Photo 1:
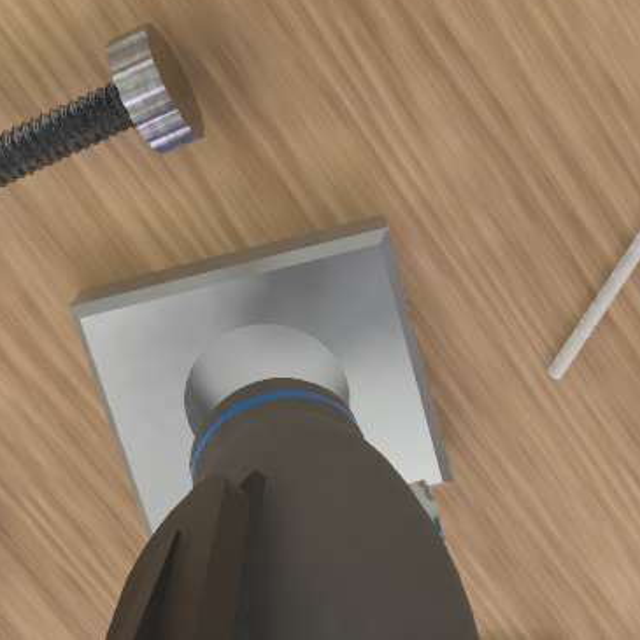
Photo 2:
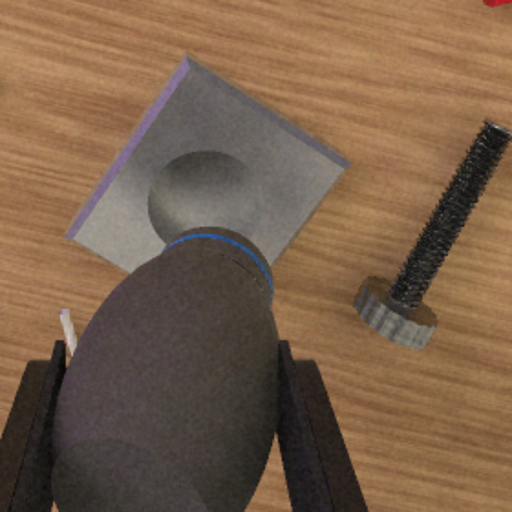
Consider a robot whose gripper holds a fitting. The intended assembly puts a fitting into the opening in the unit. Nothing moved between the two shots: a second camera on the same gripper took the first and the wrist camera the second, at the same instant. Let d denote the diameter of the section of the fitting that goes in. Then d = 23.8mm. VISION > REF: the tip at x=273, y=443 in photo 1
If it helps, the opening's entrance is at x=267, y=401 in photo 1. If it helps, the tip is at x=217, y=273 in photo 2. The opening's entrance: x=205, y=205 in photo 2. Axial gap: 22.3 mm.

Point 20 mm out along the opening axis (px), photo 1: x=258, y=464
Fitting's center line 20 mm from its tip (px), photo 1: x=302, y=541
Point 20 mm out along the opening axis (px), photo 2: x=210, y=245
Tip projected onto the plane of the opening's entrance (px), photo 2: x=211, y=225
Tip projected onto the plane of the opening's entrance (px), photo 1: x=281, y=375
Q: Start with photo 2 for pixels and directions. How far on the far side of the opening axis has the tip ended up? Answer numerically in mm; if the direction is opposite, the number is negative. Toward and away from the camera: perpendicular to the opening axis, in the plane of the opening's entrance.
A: 5.2
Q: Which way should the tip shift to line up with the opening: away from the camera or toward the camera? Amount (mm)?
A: Toward, 5.2 mm
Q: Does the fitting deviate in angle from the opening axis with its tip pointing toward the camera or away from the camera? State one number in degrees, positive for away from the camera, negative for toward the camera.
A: -1.3
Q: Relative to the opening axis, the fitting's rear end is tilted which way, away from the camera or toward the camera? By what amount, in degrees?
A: Away, 1.3°
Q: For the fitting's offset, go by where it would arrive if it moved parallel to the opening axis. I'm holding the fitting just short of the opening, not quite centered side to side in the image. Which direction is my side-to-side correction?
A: Leftward.
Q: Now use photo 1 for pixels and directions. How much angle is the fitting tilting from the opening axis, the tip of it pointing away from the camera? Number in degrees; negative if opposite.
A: -6.1
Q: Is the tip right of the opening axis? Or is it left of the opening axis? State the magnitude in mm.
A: Right, 1.7 mm
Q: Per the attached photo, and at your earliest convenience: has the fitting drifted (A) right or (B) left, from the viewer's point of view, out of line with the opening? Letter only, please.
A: A
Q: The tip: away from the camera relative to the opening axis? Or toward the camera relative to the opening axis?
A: Toward
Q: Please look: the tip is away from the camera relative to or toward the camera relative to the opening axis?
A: Toward
